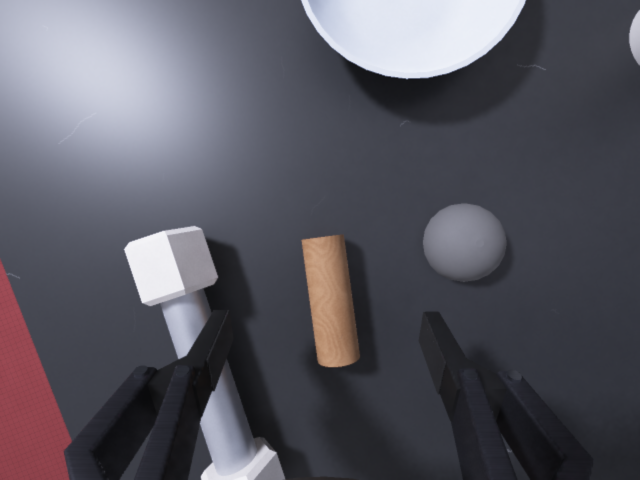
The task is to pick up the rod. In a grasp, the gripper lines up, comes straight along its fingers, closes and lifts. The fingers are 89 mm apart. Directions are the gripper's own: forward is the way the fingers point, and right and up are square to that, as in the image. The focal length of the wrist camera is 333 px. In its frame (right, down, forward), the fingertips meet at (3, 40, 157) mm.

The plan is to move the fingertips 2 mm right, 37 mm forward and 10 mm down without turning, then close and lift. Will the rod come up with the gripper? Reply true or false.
true

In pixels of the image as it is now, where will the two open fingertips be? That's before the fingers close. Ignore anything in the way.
(253, 297) and (405, 298)

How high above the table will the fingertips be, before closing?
15 mm

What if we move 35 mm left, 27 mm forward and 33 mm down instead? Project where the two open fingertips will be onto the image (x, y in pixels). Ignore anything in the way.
(190, 339) and (341, 340)

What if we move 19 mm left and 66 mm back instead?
(111, 470) and (414, 476)

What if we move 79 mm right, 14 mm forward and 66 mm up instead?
(407, 180) and (621, 180)

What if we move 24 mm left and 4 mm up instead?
(179, 317) and (370, 318)
